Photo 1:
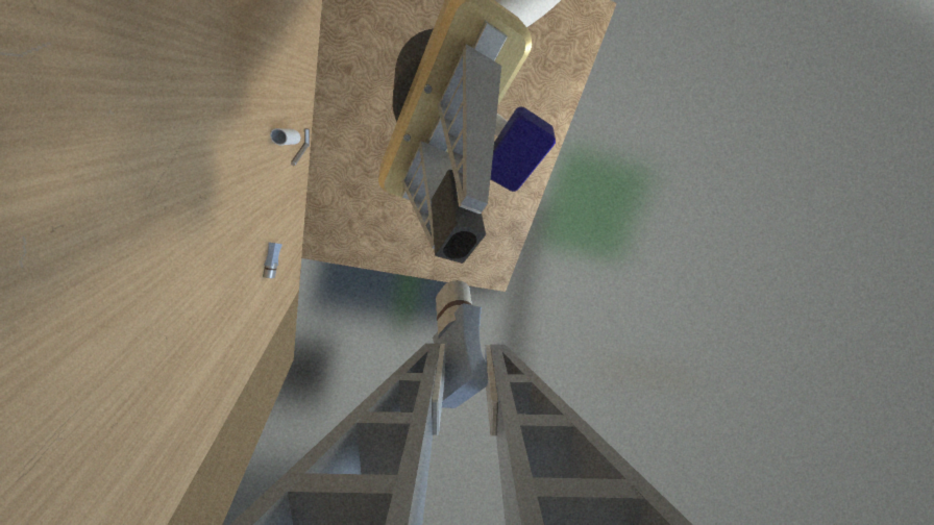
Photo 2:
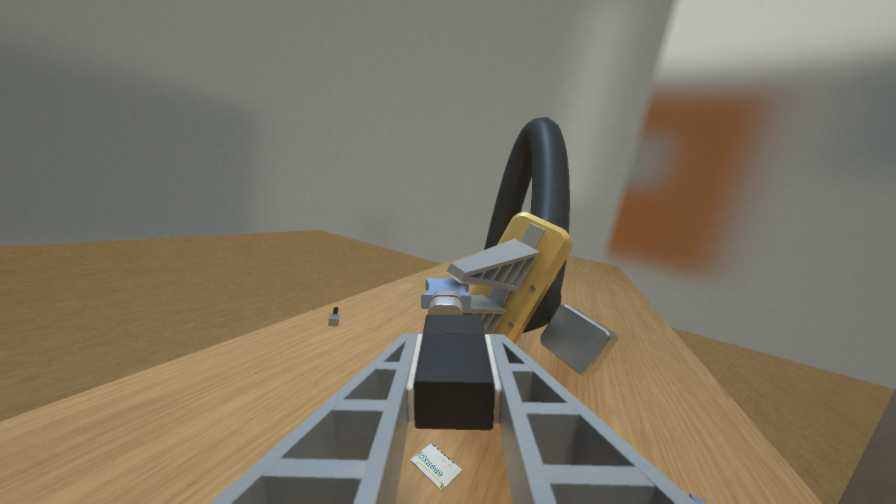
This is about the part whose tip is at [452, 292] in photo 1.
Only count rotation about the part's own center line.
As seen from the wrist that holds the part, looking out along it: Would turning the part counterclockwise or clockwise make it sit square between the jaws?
counterclockwise
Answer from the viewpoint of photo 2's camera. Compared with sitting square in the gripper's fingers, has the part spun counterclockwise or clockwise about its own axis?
counterclockwise
